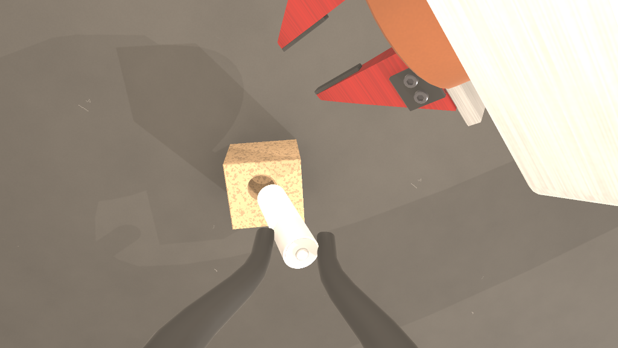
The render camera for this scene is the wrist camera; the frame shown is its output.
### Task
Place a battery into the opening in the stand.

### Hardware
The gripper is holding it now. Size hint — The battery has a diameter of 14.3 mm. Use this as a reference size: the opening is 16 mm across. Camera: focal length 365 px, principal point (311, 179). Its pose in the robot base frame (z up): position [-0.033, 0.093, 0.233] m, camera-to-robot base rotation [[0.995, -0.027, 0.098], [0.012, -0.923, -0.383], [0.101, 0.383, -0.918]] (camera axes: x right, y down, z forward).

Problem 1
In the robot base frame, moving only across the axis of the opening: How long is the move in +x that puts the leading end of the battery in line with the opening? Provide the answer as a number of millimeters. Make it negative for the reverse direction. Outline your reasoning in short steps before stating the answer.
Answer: Move right ≈ -5.5 mm, along [1.00, -0.07, 0.00]
Move away from the camera ≈ 8.6 mm, along [-0.07, -1.00, 0.00]
x: -5.5 × 1.0 + 8.6 × -0.07 = -6.1 mm
Answer: -6.1

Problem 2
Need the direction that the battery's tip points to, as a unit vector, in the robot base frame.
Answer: [-0.23, 0.01, -0.97]

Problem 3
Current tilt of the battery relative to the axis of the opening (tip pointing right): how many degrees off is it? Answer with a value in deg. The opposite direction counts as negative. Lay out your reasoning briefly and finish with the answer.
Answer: Tip at (271, 197)
50 mm back along its center line: (301, 253)
If it were straight, that would be at (271, 255)
The difference has a component of 30.4 px right
At about 2.68 px/mm, that's 30.4 / 2.68 = 11.3 mm
Its back end leans asin(11.3 / 50) = 13° that way, so its tip points left
Answer: -13

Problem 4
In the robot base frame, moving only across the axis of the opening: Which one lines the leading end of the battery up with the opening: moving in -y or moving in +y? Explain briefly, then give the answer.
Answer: Move right ≈ -5.5 mm, along [1.00, -0.07, 0.00]
Move away from the camera ≈ 8.6 mm, along [-0.07, -1.00, 0.00]
y: -5.5 × -0.07 + 8.6 × -1.0 = -8.2 mm
Answer: -y

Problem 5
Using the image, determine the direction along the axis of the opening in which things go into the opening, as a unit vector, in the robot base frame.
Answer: [0.00, 0.00, -1.00]

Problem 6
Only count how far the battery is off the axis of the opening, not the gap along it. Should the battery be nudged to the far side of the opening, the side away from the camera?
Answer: Yes

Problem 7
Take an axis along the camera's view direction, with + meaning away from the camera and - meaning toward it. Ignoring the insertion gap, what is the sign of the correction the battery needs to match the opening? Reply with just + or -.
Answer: +
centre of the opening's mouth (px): (261, 189)
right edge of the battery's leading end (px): (285, 196)
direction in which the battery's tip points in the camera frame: [-0.32, -0.38, 0.87]
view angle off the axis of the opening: 24°
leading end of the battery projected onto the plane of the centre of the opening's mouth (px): (271, 175)
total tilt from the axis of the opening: 13°
